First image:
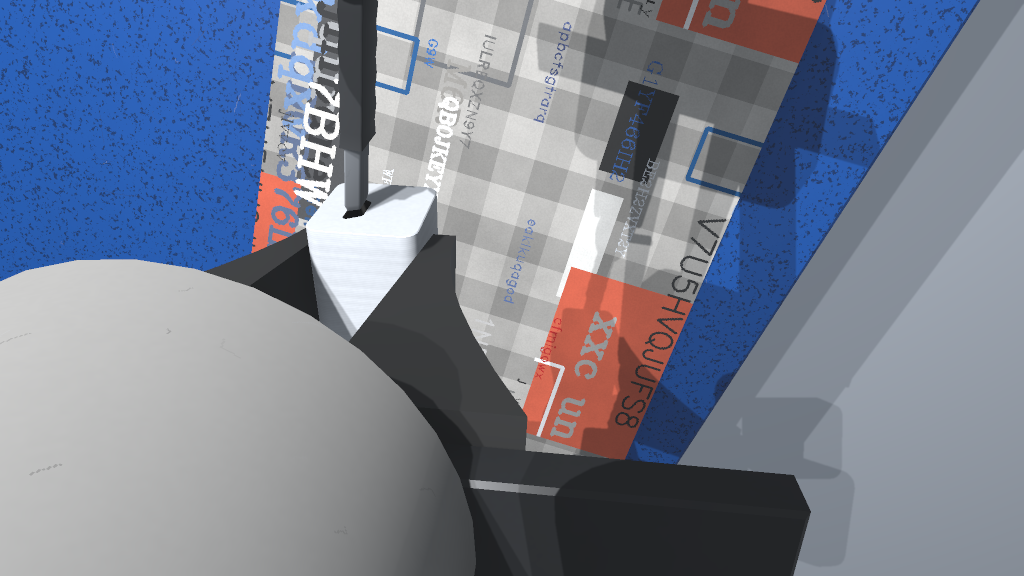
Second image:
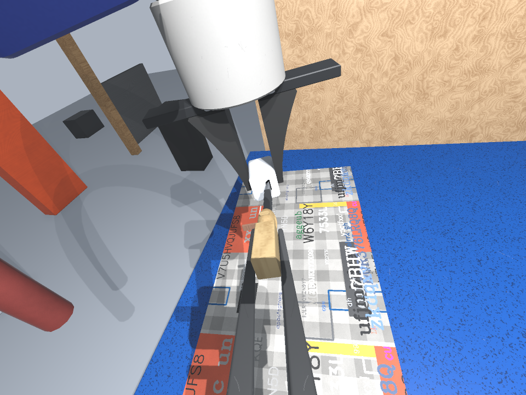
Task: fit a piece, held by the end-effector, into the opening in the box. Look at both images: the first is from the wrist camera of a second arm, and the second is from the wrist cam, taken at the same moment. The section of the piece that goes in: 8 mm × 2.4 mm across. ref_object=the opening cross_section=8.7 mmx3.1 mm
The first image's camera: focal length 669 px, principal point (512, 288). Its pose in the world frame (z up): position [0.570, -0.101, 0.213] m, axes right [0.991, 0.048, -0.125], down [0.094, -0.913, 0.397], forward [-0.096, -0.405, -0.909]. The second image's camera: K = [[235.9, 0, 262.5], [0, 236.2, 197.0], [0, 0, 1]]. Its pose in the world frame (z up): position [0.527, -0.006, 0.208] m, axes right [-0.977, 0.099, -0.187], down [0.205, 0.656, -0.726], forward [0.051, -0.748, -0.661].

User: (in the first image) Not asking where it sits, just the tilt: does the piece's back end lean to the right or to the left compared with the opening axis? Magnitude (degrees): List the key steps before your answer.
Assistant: Tip at (357, 203)
30 mm back along its center line: (358, 27)
If it were straight, that would be at (340, 24)
The difference has a component of 17.5 px to the right
At about 6.68 px/mm, that's 17.5 / 6.68 = 2.6 mm
Its back end leans asin(2.6 / 30) = 5° that way, so its tip points to the left
Final answer: 5 degrees right

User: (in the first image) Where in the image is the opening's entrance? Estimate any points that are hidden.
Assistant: (358, 208)

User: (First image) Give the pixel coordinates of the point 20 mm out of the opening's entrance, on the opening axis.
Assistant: (347, 95)

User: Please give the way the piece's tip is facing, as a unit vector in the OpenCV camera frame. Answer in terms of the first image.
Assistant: [-0.13, 0.82, 0.55]

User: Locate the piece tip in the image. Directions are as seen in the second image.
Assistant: (268, 185)

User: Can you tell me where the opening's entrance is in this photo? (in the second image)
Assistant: (268, 185)

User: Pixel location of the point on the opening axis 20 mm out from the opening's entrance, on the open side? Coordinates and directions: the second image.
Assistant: (271, 200)

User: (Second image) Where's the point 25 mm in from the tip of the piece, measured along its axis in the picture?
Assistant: (267, 206)

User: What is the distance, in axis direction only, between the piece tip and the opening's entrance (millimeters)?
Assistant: 1.0

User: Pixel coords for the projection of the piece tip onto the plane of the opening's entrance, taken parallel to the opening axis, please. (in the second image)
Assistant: (268, 185)

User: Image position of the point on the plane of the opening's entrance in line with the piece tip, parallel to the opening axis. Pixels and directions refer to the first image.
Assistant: (358, 208)
